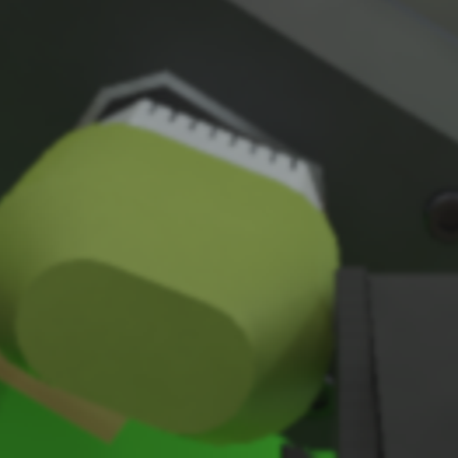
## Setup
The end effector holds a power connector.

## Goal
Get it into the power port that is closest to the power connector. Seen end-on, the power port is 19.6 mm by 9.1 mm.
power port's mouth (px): [207, 173]
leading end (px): [205, 181]
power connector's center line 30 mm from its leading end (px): [156, 295]
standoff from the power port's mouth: 1.9 mm
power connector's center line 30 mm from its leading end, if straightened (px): [173, 348]
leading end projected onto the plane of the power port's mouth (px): [206, 173]
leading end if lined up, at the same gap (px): [205, 181]
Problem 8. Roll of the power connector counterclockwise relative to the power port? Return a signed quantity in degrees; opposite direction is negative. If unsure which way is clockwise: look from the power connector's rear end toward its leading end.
12
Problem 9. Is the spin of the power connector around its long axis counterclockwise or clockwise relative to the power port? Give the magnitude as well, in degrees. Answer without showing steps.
counterclockwise, 12°
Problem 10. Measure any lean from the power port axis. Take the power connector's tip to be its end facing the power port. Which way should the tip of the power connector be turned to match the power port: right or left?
Left
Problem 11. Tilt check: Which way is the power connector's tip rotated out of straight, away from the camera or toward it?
The tip is rotated 6° away from the camera.
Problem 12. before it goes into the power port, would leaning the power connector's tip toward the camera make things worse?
no
